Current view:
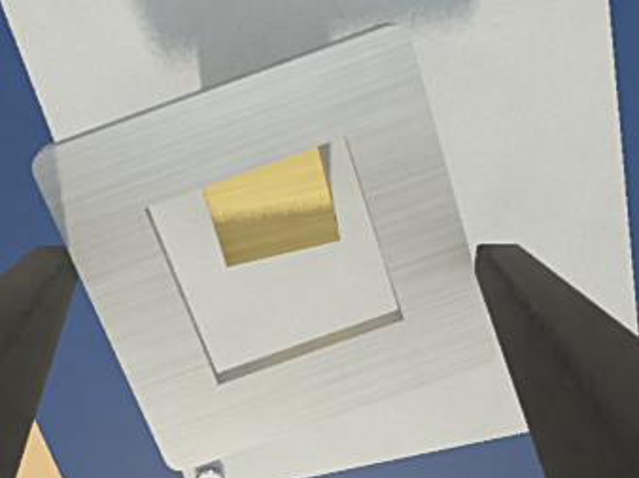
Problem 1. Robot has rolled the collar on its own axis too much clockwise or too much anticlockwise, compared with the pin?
anticlockwise

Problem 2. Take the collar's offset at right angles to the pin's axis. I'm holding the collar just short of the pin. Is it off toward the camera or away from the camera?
It's off away from the camera.

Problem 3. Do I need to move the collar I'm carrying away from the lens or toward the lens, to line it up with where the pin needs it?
I need to move it toward the lens.

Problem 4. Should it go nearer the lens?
Yes

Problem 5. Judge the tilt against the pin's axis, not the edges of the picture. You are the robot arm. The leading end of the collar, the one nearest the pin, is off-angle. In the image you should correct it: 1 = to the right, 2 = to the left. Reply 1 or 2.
1

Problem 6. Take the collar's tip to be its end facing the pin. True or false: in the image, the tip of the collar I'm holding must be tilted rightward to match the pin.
True

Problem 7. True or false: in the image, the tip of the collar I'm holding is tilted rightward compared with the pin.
False

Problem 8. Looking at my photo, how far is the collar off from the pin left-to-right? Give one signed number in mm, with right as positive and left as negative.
+1.2 mm

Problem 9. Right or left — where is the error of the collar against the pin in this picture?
Right

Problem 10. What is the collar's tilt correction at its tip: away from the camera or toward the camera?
The tip needs 6° toward the camera.

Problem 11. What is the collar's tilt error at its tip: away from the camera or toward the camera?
The tip is off by 6° away from the camera.

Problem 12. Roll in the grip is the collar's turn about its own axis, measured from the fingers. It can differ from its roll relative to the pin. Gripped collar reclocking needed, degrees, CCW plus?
-19°
